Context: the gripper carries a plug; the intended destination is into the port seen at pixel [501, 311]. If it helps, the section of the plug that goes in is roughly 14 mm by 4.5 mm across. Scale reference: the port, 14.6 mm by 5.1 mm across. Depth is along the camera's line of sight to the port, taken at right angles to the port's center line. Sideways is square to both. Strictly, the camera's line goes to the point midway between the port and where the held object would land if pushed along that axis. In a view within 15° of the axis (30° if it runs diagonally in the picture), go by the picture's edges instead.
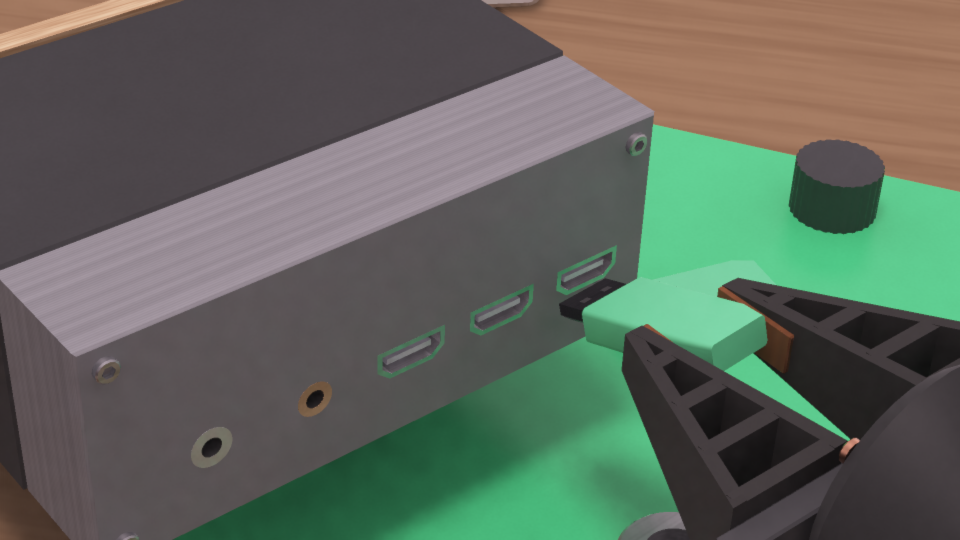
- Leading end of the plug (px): (582, 300)
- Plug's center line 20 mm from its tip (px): (652, 319)
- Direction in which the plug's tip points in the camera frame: [-0.66, -0.19, 0.72]
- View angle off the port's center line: 53 degrees
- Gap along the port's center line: 6.8 mm
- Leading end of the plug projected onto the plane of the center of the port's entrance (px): (561, 284)
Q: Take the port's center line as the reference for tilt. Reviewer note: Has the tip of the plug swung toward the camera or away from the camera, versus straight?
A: The tip has swung 10° away from the camera.
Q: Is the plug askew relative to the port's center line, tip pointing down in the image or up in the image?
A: Down
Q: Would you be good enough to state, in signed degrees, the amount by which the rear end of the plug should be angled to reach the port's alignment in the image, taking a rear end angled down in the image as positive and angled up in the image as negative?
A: +15°
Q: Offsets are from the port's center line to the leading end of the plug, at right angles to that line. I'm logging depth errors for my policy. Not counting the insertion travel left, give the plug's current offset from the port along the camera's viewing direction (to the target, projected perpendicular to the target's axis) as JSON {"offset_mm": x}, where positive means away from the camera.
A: {"offset_mm": 11.2}
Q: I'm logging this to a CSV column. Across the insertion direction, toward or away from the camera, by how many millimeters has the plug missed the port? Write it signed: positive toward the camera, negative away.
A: -11.2
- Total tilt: 18 degrees
